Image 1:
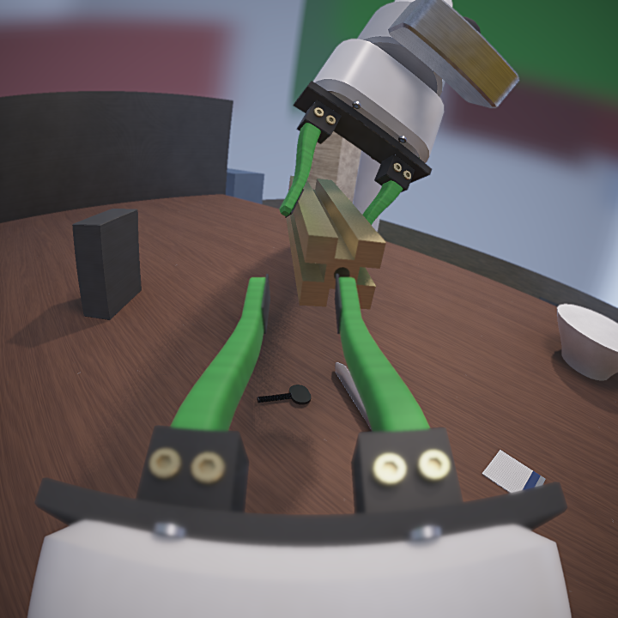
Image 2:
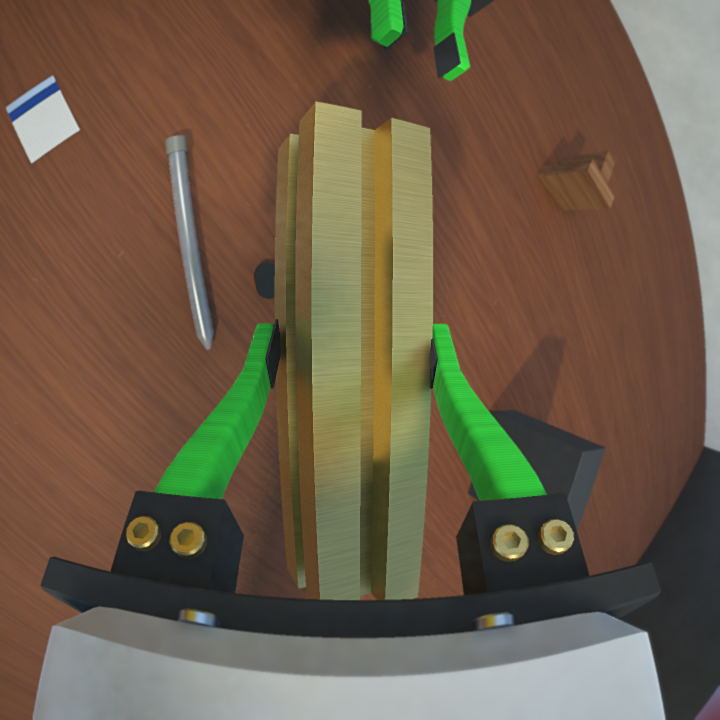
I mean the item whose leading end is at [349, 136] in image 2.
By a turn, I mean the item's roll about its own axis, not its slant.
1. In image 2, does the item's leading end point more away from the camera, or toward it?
away

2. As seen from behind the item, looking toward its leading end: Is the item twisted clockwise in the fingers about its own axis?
yes
